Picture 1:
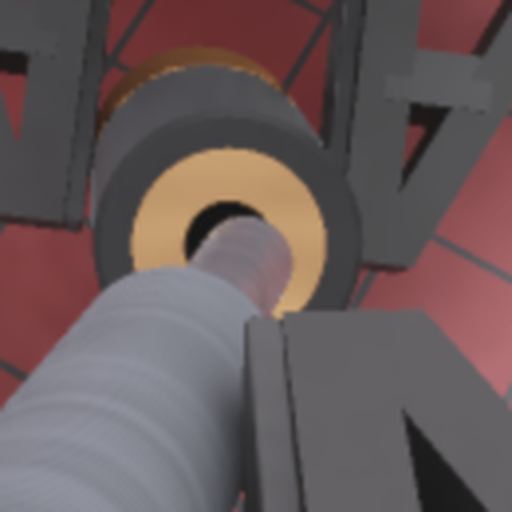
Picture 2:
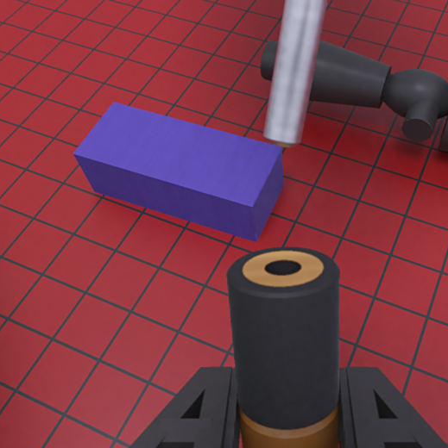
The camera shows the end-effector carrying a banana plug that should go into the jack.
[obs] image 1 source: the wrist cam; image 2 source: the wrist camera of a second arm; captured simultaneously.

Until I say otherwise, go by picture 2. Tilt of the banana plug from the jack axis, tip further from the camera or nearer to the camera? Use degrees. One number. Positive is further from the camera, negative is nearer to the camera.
-3
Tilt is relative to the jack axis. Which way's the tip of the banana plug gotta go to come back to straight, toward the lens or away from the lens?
Away
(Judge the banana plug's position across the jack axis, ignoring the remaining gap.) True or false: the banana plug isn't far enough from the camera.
True
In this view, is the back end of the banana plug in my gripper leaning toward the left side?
No
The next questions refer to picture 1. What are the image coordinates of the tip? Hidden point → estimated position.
[249, 258]
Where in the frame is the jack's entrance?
[228, 245]
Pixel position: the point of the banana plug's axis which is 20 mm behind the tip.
[165, 389]
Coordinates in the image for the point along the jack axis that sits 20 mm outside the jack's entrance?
[260, 338]
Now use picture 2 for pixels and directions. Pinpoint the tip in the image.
[280, 144]
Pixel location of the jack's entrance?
[283, 267]
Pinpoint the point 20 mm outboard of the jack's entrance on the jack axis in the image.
[275, 96]
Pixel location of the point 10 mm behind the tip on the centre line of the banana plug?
[298, 43]
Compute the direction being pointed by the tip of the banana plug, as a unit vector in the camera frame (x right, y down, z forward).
[-0.18, 0.93, 0.33]
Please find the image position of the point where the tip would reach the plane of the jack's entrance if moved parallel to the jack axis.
[286, 276]
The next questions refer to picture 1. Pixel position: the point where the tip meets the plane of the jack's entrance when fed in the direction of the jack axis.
[226, 197]
